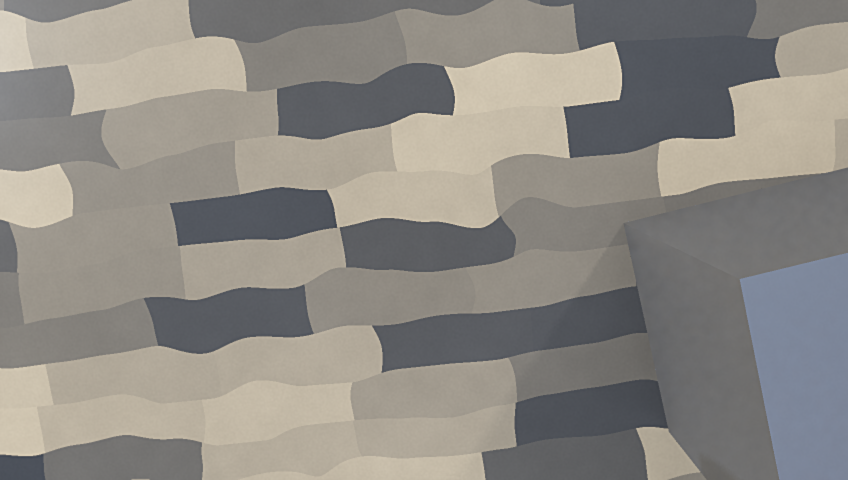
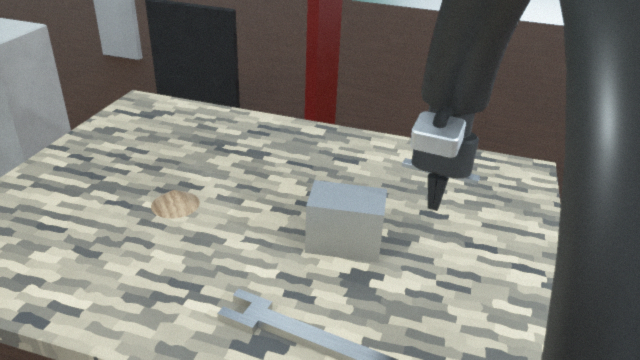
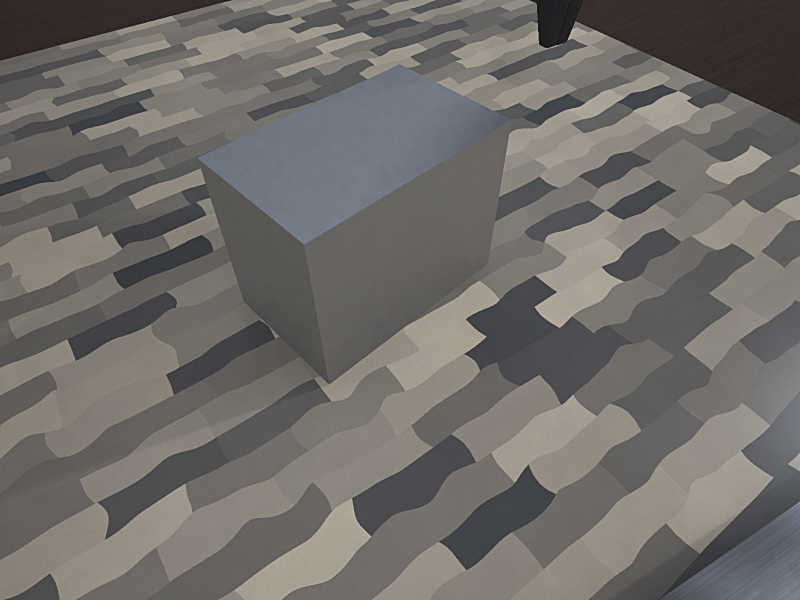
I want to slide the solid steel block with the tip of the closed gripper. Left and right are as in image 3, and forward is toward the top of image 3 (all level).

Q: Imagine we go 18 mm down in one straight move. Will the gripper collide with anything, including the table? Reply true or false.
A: false
